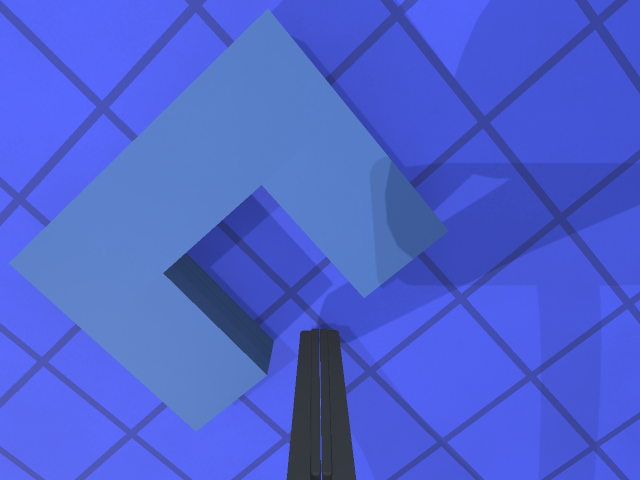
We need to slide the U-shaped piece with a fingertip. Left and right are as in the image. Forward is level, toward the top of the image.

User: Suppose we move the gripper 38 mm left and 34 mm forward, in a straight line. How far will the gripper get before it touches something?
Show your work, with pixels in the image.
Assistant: Path of the gripper's tip: (319, 341) to (181, 228)
Height above the table: 4 mm to 4 mm
After 12 mm, a finger hits the U-shaped piece at (265, 375).
Answer: About 12 mm

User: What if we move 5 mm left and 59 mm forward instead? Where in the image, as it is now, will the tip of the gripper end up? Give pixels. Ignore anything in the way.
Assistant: (299, 133)

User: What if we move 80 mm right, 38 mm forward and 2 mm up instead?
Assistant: (620, 217)
